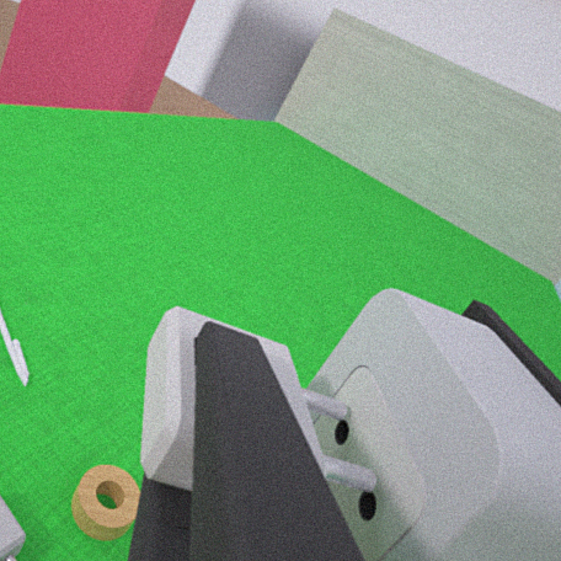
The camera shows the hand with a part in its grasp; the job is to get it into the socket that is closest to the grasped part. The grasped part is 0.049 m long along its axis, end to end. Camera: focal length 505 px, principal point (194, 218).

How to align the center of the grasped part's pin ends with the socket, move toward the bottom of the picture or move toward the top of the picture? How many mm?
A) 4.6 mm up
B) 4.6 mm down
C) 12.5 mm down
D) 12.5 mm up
B
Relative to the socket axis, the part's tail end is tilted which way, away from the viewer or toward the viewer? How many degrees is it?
toward, 0.9 deg
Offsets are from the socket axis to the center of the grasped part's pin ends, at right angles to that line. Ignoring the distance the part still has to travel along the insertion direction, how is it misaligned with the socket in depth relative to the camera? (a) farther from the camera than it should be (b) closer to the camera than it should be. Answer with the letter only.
b
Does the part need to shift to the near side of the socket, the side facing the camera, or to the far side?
far
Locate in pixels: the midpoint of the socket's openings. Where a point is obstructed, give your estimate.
(353, 465)
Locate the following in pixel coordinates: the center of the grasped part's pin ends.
(355, 443)
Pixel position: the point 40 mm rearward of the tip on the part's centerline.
(194, 390)
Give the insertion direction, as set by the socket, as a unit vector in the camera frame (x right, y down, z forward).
[0.91, 0.37, 0.19]
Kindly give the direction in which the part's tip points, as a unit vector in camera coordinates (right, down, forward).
[0.91, 0.37, 0.21]
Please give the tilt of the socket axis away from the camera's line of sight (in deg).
55.3 deg
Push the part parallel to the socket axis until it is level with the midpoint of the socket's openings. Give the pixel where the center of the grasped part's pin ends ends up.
(364, 446)
